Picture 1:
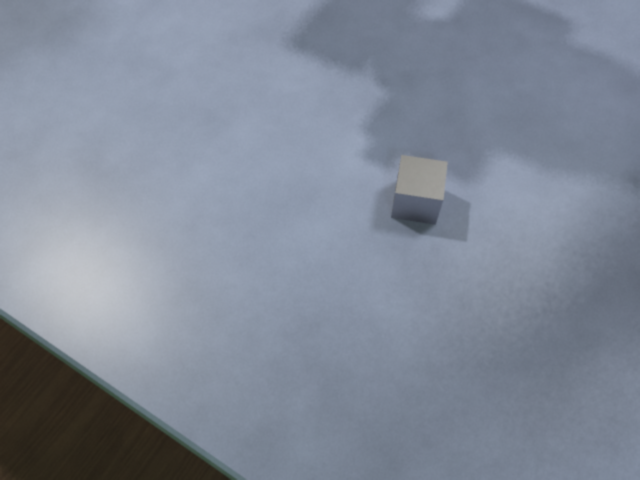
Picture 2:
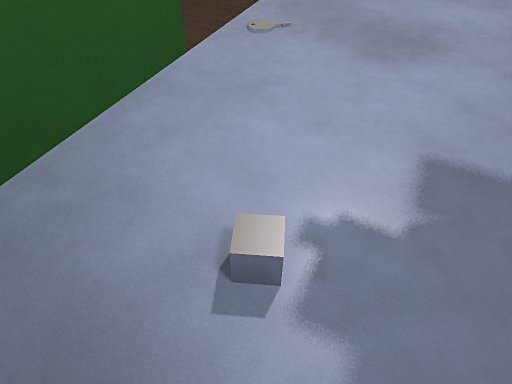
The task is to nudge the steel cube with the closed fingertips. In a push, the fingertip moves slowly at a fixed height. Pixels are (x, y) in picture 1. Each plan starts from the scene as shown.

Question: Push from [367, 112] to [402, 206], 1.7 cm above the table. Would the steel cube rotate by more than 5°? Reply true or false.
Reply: true

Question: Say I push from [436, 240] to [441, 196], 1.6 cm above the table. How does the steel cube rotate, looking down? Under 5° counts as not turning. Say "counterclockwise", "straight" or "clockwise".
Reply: counterclockwise

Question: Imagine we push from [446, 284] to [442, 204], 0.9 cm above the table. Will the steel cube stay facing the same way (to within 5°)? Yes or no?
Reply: No

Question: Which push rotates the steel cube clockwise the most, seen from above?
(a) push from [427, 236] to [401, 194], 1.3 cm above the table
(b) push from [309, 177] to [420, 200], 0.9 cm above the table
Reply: (a)

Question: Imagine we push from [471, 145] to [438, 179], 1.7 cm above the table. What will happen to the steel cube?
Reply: It slides, and turns clockwise by about 20° (seen from above).

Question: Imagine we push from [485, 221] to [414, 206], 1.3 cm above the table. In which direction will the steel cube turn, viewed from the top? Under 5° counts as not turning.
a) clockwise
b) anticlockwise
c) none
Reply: a

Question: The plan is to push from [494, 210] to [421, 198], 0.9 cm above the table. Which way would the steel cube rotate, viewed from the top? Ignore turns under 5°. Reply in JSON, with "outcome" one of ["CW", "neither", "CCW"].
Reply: {"outcome": "CW"}

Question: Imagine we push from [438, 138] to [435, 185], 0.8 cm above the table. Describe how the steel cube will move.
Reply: It slides, and turns clockwise by about 25° (seen from above).

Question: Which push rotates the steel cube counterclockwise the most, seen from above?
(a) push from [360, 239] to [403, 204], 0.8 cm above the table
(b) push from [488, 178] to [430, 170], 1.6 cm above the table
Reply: (b)
